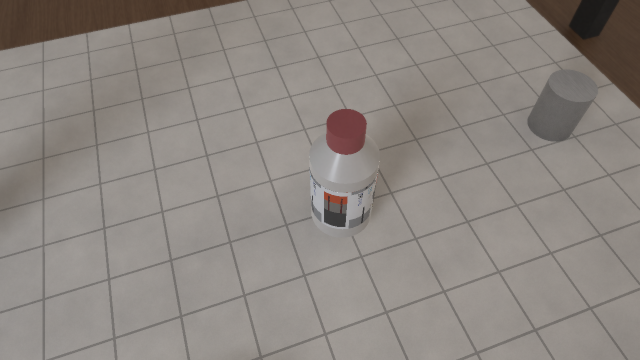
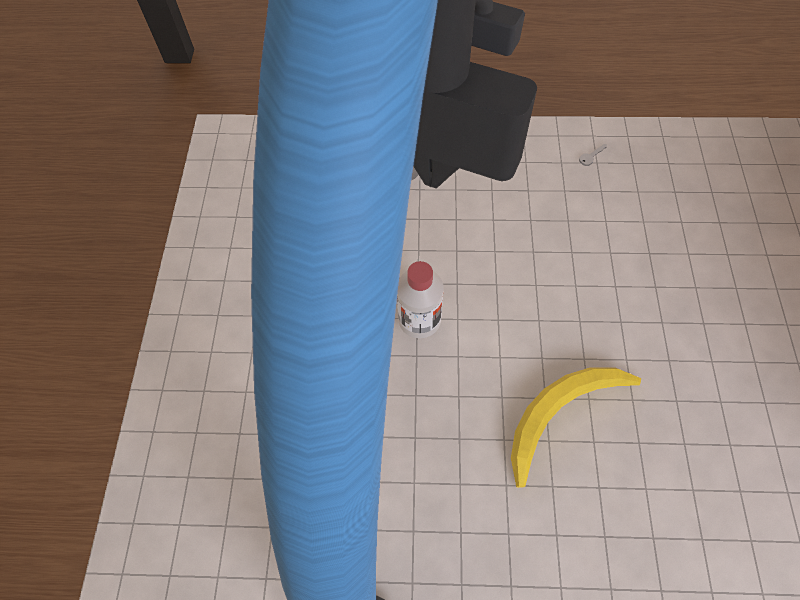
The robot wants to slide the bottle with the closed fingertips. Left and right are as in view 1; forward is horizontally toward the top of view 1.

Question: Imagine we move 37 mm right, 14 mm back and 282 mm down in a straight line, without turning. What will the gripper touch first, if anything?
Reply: The bottle
